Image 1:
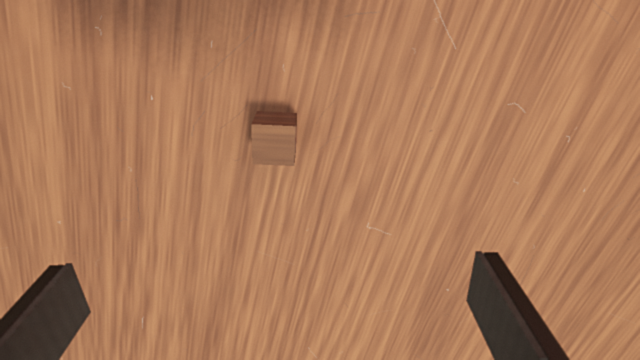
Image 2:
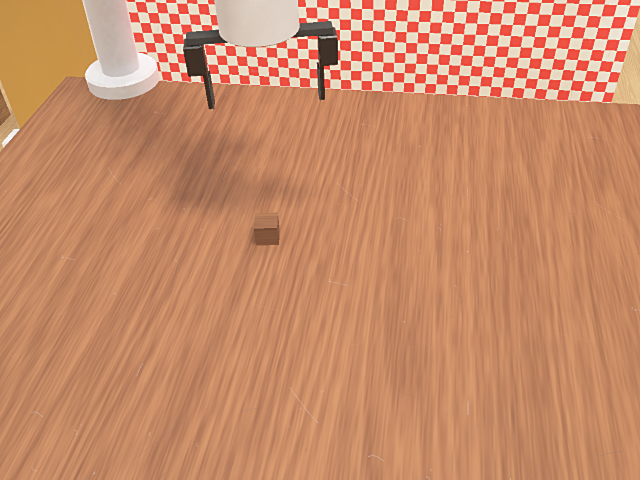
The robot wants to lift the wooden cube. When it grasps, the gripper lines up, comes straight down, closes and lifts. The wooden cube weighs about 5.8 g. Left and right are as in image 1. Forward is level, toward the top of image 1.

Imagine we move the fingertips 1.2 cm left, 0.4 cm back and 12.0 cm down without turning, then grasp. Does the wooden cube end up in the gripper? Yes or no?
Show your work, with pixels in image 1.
Open fingertips: [185, 124] and [358, 119]
Their height above the table: 1.7 cm
Way in: clear.
The fingers overlap it by 0.4 cm from their tips.
Width at the pads: 2.1 cm
Once gripped, the pads press on it head-on.
Weight: about 5.8 g
Center of mass: [275, 138], 0.8 cm horizontally from the middle of where it's gripped
The pads can hold that.
Answer: Yes
